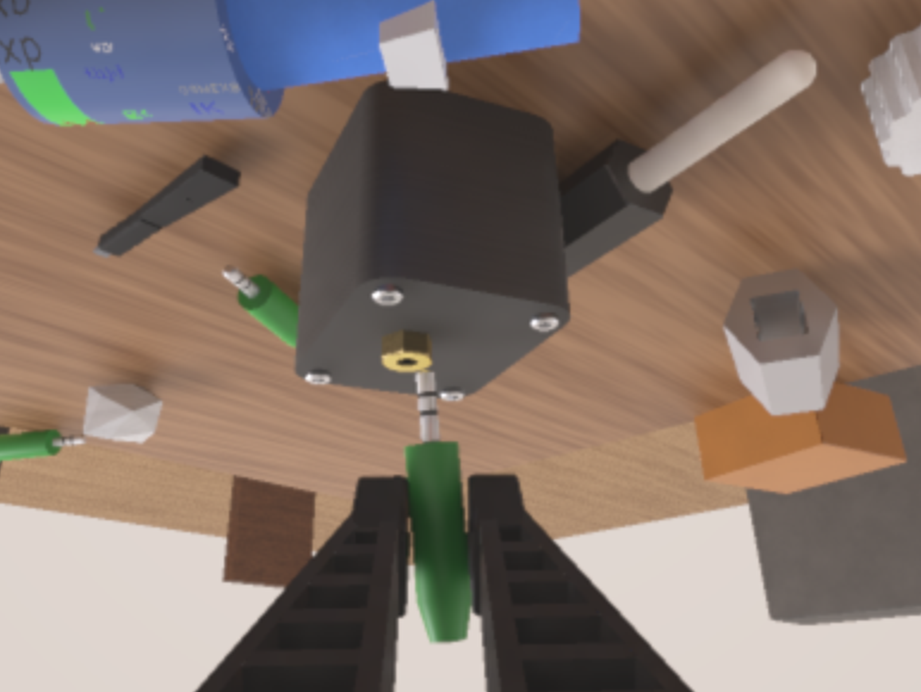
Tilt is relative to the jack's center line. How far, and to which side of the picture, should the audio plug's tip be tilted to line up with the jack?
5° to the right

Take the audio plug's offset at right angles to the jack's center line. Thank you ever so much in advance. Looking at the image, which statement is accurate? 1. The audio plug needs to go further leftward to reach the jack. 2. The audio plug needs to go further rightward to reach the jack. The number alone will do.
1

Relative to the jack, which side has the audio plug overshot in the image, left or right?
Right

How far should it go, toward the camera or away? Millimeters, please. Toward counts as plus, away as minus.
+3.6 mm

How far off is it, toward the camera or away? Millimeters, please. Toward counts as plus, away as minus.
-3.6 mm

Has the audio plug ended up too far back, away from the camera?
Yes

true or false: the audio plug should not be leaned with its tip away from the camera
false

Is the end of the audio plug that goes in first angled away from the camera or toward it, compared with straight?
toward

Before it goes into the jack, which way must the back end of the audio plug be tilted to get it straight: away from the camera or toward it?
The back end must be tilted 13° toward the camera.
